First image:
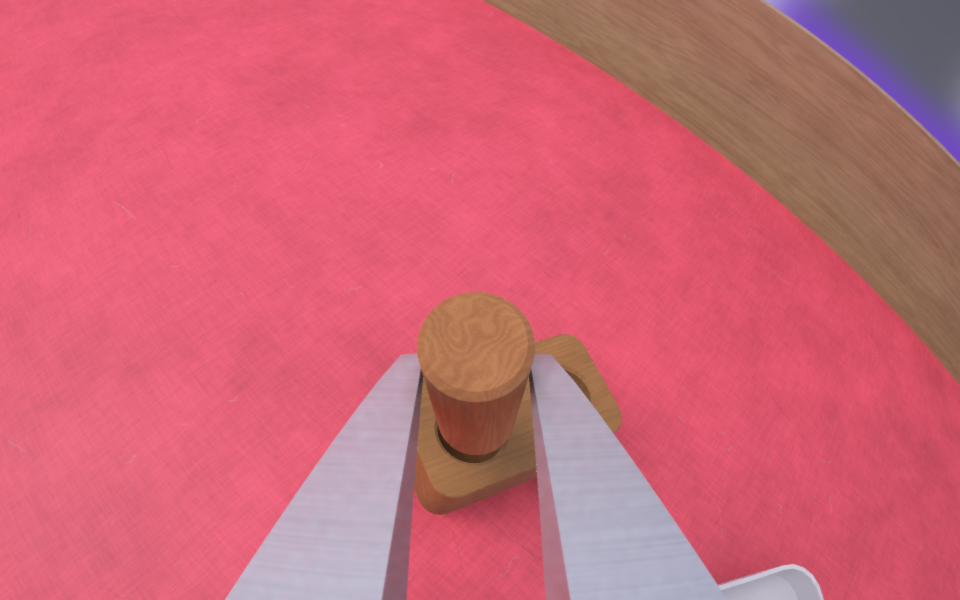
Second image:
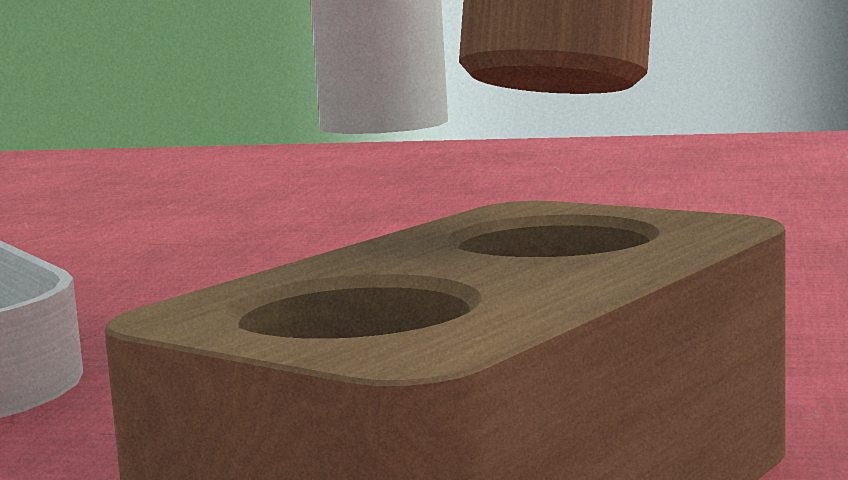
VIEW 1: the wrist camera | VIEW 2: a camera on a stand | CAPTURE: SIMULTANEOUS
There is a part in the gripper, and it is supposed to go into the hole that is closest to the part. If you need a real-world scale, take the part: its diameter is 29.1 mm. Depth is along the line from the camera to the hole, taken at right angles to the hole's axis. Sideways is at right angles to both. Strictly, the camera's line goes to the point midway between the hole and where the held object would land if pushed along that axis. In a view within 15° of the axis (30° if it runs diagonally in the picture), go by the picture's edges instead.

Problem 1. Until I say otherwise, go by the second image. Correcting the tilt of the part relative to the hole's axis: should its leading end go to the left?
No
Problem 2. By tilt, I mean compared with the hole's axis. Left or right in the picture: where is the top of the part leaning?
Right
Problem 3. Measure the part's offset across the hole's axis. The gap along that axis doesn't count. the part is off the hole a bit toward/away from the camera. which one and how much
away, 5.9 mm
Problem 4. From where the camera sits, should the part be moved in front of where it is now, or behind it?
in front
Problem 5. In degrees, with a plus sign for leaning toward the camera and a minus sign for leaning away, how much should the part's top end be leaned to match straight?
+14°
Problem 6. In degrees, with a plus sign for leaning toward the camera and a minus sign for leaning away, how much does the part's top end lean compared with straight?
-14°
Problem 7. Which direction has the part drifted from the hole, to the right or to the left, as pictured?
It has drifted to the right.
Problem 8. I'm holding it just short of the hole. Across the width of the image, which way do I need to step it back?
To the left.
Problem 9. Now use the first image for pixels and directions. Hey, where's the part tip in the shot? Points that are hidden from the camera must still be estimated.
(476, 418)
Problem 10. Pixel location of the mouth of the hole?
(472, 429)
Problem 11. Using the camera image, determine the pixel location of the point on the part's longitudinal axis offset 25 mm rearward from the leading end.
(476, 401)
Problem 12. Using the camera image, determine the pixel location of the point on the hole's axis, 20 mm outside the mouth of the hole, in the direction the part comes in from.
(483, 411)
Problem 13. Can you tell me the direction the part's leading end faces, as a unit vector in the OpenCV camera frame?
[0.00, 0.43, 0.90]
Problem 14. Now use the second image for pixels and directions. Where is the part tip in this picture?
(551, 80)
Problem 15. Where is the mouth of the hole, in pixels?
(552, 234)
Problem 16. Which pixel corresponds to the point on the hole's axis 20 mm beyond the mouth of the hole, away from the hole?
(548, 104)
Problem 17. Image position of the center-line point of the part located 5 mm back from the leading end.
(553, 48)
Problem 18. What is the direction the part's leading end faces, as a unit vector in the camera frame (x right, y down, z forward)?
[-0.08, 1.00, -0.04]
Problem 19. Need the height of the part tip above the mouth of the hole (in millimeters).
23.1
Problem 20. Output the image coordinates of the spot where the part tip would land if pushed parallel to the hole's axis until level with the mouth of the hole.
(556, 226)
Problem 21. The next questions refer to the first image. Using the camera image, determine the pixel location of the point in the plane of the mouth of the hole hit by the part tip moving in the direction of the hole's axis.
(463, 438)
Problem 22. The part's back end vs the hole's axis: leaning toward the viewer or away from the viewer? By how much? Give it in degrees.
14° toward
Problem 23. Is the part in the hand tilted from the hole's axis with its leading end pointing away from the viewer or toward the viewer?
Away
